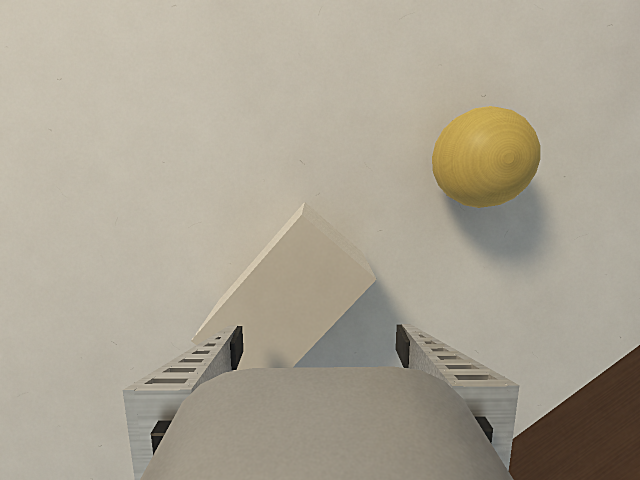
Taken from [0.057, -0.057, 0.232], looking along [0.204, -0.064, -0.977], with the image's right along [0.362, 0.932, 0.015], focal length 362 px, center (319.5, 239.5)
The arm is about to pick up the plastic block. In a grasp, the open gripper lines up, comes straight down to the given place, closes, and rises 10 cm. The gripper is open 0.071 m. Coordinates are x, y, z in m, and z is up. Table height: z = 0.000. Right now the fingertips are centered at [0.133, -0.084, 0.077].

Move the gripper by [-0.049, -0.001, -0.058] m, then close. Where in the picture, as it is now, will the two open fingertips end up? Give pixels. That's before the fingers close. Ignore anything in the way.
[227, 220] and [347, 220]

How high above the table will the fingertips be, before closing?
0.019 m

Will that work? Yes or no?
No
